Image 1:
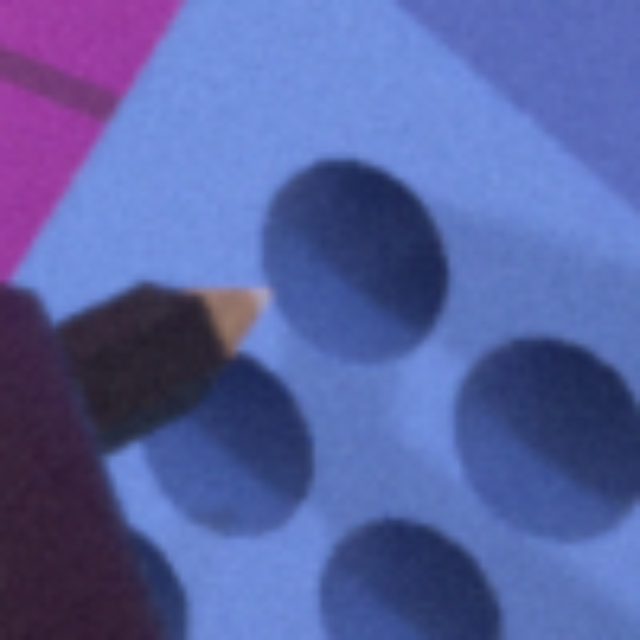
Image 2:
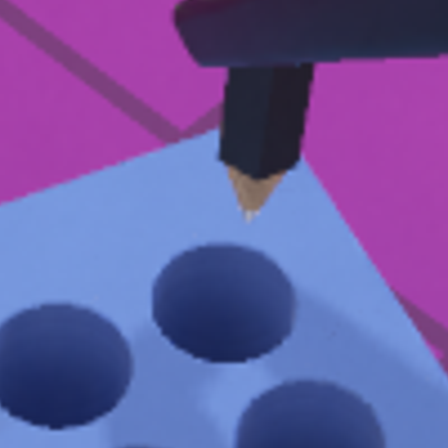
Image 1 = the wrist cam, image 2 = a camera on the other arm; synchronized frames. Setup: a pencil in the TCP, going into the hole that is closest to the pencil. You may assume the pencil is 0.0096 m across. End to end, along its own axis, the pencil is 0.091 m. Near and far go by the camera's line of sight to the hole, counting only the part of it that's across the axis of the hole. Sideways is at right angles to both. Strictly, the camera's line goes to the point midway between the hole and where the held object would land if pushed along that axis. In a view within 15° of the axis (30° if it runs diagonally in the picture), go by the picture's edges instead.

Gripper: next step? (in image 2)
It's lined up and straight, so push it straight in.
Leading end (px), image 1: [265, 294]
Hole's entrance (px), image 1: [351, 264]
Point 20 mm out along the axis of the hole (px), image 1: [214, 337]
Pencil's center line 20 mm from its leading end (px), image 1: [113, 374]
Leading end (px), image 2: [248, 218]
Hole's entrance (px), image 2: [224, 301]
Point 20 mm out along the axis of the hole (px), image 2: [237, 194]
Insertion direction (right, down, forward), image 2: [-0.09, 0.66, 0.74]
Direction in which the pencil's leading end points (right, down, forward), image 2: [-0.10, 0.66, 0.74]
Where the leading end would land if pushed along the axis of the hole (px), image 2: [238, 293]
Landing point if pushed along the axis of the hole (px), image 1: [361, 244]
